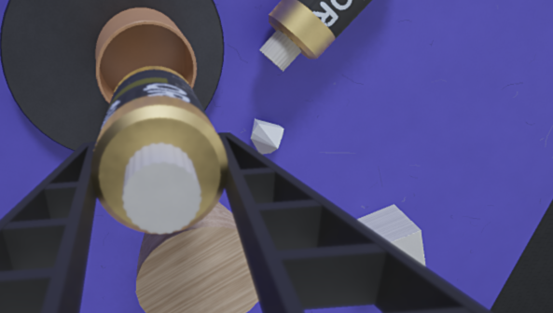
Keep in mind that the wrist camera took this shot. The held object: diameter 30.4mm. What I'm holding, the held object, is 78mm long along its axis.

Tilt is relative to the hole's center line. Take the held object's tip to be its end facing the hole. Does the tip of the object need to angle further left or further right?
Further left
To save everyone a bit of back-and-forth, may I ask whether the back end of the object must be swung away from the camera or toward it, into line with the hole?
Away
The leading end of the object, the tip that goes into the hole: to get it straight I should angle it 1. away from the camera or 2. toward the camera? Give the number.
2
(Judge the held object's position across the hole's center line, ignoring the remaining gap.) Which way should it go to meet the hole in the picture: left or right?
Right
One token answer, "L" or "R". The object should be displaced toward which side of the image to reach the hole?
R
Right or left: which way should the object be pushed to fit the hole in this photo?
It should be pushed to the right.
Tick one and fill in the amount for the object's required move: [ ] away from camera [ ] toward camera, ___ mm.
Toward camera, 2.6 mm
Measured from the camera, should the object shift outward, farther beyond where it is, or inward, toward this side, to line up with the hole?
Inward
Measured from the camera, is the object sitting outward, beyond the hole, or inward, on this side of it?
Outward
